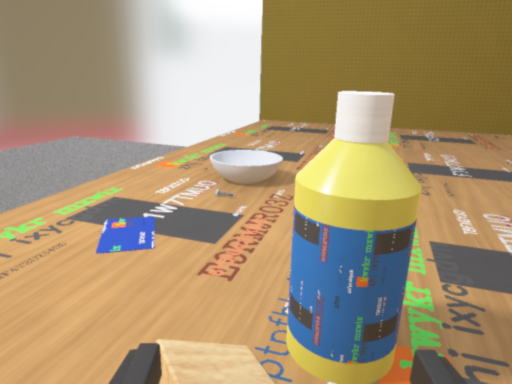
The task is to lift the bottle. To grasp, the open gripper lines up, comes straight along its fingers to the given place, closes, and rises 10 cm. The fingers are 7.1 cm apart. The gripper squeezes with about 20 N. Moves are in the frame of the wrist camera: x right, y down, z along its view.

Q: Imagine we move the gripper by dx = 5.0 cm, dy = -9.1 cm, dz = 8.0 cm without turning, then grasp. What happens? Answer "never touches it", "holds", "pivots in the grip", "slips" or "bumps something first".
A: slips

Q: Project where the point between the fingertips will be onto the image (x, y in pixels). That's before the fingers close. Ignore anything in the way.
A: (372, 106)

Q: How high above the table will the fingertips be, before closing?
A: 15.1 cm

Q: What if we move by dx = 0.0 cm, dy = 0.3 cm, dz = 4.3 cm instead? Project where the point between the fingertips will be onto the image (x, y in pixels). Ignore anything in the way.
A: (277, 320)

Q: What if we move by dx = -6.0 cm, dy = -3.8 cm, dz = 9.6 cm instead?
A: (161, 210)

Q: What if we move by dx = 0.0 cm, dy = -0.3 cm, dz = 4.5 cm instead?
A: (277, 303)
